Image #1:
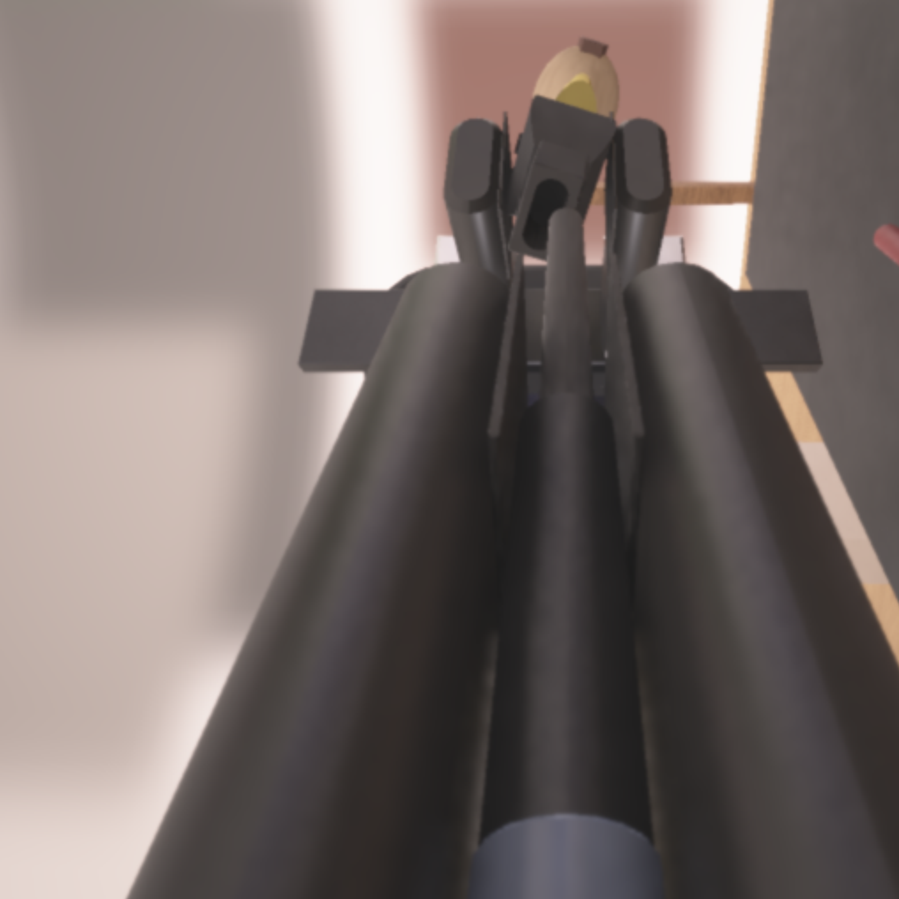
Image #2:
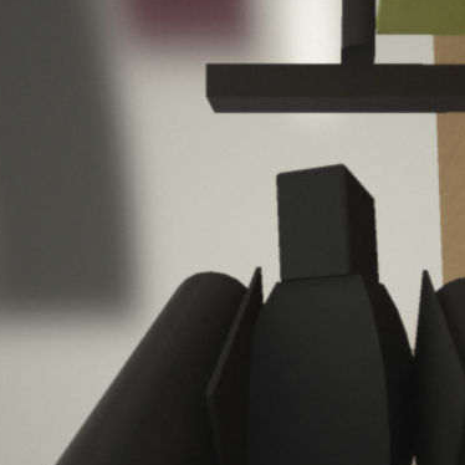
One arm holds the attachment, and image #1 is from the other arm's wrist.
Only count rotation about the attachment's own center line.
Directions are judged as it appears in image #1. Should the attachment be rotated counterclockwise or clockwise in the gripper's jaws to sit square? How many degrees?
counterclockwise, 17 degrees
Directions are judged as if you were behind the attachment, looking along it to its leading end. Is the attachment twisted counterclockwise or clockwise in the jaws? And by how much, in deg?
counterclockwise, 17 degrees
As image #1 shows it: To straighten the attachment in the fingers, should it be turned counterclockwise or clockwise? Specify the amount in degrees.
counterclockwise, 17 degrees
